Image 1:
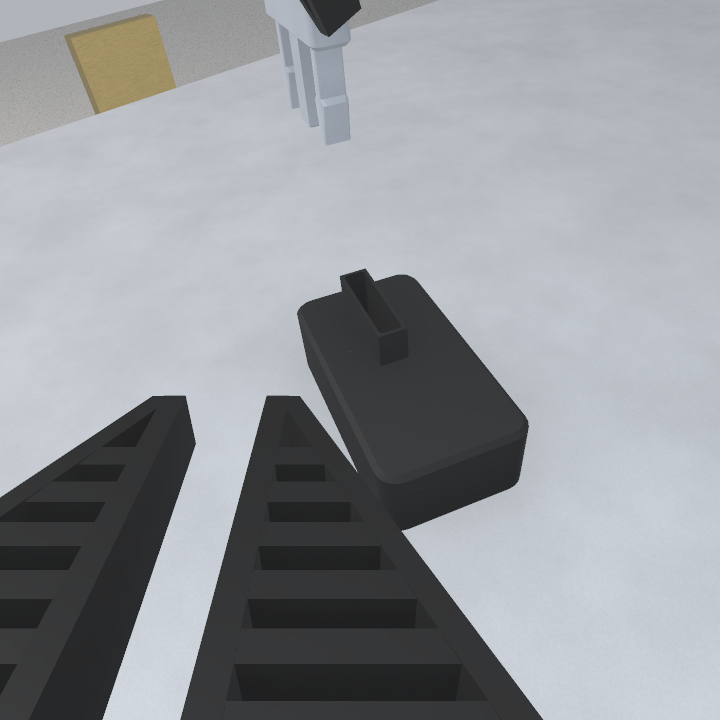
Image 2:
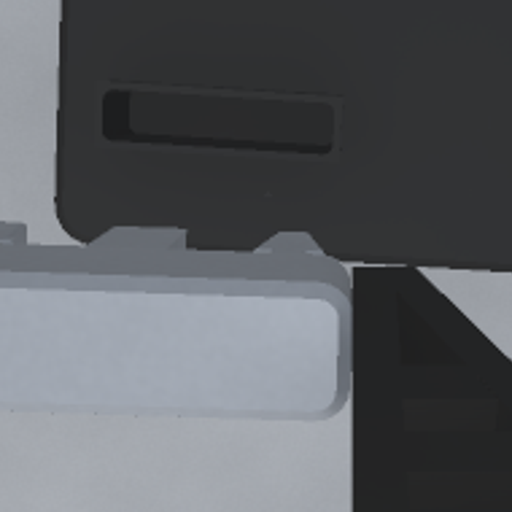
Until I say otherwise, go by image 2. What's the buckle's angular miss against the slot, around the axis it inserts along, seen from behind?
2 degrees counterclockwise
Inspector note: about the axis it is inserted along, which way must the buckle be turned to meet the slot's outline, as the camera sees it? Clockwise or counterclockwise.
clockwise
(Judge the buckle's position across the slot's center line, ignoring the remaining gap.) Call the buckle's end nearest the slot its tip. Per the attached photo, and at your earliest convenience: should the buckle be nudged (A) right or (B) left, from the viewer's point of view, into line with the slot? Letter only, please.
B
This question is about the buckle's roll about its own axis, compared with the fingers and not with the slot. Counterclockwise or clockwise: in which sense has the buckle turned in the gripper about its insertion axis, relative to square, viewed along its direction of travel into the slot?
Clockwise
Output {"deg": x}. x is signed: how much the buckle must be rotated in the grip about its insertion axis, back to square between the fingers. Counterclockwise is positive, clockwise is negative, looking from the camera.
{"deg": 2}
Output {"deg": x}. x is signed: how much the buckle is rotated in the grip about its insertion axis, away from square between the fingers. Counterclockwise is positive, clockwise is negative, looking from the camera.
{"deg": -2}
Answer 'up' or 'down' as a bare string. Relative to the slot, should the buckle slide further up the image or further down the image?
up
